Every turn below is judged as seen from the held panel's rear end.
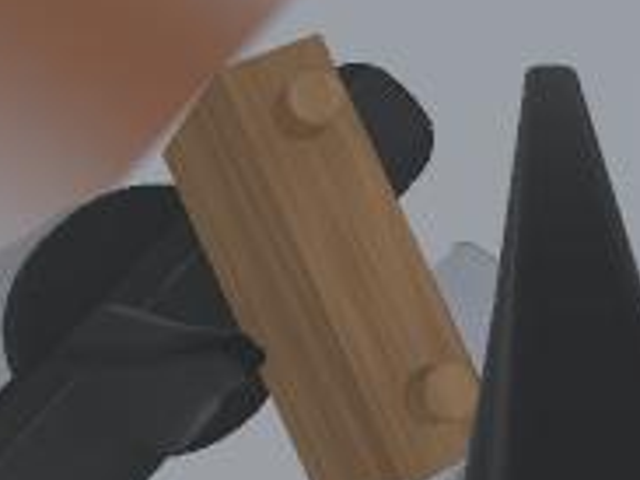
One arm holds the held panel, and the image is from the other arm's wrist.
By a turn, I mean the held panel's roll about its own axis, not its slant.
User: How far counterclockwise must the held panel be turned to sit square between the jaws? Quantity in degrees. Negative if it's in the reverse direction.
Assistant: -24
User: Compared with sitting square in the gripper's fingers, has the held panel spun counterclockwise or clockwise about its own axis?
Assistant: Counterclockwise
